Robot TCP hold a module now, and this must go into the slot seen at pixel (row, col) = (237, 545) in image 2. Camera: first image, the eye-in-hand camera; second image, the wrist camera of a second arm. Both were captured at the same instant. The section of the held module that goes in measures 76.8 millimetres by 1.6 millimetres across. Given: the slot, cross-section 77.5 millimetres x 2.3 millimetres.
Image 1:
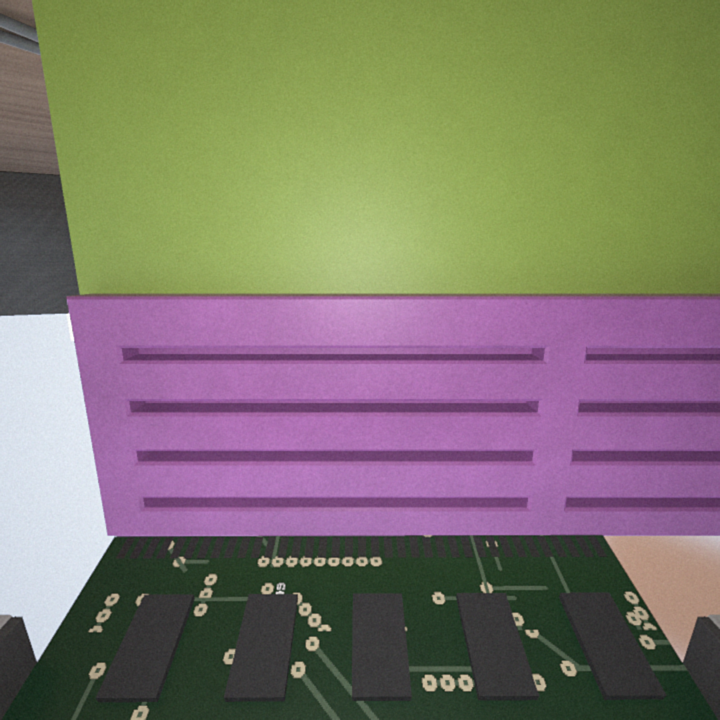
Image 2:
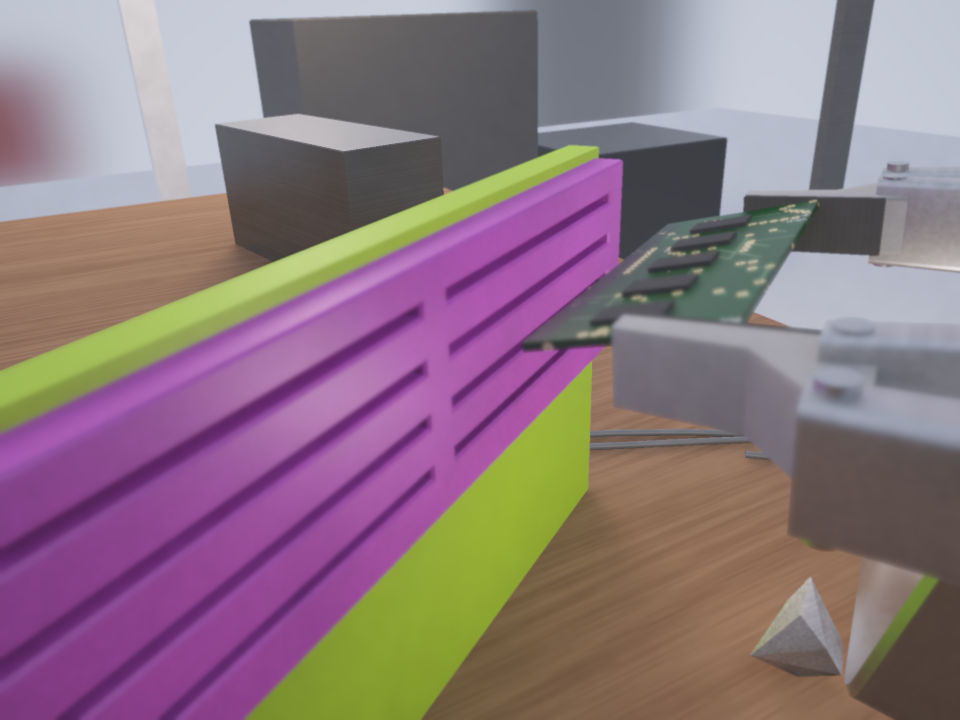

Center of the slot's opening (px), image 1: [335, 504]
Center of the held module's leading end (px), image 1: [359, 537]
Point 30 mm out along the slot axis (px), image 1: [321, 641]
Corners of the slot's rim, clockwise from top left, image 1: [146, 499], [524, 499], [523, 509], [148, 509]
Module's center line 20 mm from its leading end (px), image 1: [359, 689]
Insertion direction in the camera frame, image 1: [0.00, -0.24, 0.97]
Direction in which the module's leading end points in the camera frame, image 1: [0.00, -0.48, 0.88]
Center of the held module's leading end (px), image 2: [609, 275]
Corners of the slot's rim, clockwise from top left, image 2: [450, 287], [609, 194], [609, 203], [451, 300]
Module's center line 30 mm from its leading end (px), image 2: [769, 254]
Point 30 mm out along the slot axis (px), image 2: [688, 254]
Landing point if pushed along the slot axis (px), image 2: [535, 265]
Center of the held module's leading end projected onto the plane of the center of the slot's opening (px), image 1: [359, 483]
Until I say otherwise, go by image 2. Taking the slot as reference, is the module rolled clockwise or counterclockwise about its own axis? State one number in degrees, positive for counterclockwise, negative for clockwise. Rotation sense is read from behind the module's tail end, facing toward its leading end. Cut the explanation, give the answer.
0
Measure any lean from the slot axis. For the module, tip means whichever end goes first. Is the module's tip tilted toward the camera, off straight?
No.
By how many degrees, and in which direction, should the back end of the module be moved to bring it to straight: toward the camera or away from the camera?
5°, away from the camera
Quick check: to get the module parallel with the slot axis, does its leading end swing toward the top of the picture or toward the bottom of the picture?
Up
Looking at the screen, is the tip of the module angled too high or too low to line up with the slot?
Too low
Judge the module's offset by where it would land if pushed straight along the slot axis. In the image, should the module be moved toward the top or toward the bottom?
Top
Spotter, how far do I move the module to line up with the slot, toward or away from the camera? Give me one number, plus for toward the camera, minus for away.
-3 mm
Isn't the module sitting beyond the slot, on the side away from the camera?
No
